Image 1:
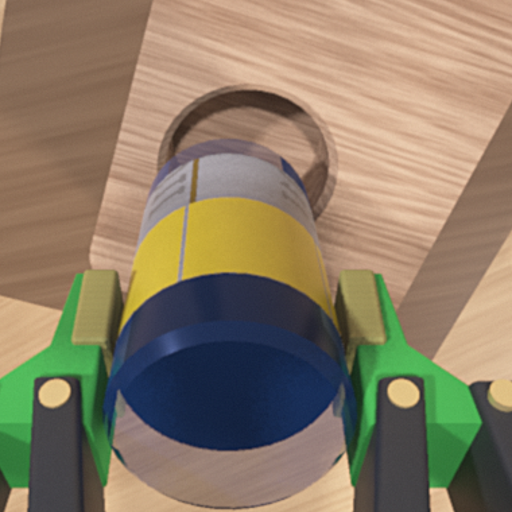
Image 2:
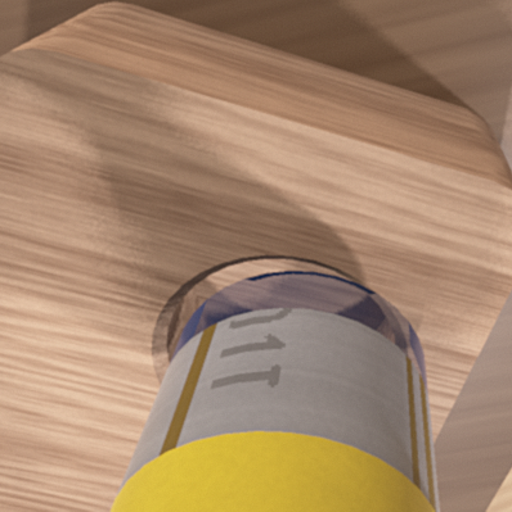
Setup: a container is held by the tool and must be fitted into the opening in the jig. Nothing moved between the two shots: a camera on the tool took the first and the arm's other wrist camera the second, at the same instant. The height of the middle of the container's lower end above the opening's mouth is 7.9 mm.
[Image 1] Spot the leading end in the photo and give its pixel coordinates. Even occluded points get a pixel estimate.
(227, 211)
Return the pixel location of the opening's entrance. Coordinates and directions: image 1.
(247, 172)
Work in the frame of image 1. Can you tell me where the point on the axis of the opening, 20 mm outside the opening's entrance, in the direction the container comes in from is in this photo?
(249, 211)
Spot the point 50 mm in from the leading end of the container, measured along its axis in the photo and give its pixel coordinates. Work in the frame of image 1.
(229, 342)
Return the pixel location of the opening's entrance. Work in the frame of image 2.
(281, 363)
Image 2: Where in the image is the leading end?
(303, 364)
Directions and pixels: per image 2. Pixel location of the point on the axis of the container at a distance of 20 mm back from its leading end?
(288, 468)
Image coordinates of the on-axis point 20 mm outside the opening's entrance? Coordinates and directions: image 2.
(264, 455)
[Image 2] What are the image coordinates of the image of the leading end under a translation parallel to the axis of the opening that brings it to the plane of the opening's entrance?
(307, 333)
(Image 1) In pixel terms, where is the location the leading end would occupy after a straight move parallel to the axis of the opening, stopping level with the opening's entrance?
(227, 196)
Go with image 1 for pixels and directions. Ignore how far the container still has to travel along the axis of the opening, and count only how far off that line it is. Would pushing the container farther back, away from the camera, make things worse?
Yes
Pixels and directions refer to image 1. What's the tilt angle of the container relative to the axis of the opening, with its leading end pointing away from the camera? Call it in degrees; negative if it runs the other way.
1
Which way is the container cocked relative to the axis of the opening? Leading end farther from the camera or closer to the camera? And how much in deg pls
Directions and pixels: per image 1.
Farther, 1 degree
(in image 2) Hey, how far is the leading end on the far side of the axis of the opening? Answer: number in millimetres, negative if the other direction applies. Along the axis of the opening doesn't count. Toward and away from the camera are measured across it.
-7.3
